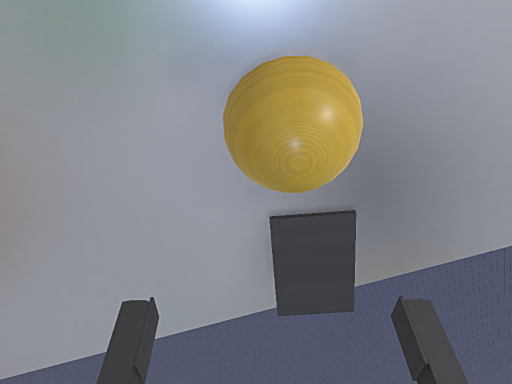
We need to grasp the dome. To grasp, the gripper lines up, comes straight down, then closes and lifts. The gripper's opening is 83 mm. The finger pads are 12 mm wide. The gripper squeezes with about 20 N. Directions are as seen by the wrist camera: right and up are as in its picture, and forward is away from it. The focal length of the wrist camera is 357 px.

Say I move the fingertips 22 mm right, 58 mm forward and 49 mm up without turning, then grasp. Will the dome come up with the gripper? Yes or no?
No

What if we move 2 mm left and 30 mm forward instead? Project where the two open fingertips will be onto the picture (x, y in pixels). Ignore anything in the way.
[170, 284] and [361, 283]

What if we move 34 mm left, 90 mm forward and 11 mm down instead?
[141, 276] and [280, 276]

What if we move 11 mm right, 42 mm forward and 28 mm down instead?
[205, 338] and [383, 337]

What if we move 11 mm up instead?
[156, 275] and [394, 274]

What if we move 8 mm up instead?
[156, 284] and [394, 283]

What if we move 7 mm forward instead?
[162, 300] and [386, 299]

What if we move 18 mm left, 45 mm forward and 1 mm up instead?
[145, 273] and [320, 273]
